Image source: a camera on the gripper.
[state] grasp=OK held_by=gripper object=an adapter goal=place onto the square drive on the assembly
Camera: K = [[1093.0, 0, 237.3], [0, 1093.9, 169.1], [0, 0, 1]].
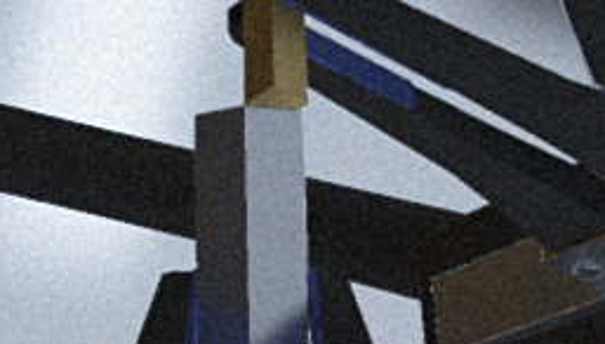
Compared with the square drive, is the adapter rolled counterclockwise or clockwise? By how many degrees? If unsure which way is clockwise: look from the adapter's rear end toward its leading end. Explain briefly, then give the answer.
Across its leading end, its midline runs from (197, 113) to (299, 122)
Matched to the square drive, that would run from (205, 110) to (290, 125)
So it's rolled about 16° counterclockwise
=> 16 degrees counterclockwise

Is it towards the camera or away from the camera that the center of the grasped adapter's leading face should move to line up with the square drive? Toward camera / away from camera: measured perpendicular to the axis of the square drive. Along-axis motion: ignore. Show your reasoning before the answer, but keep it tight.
Leading end at (249, 118), square drive at (275, 105)
Gap along the axis ≈ 4.2 mm
Pushed straight on, it lands at (249, 90)
Its miss has a component of 14.7 px towards the camera
Scale that way ≈ 4.33 px/mm
Offset = 14.7 / 4.33 = 3.4 mm
=> Away

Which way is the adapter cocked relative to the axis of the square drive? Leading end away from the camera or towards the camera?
Towards
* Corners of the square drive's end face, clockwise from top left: (241, 106), (273, 85), (309, 103), (277, 123)
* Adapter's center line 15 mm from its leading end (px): (252, 235)
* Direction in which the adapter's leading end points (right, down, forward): [-0.02, -0.98, 0.18]
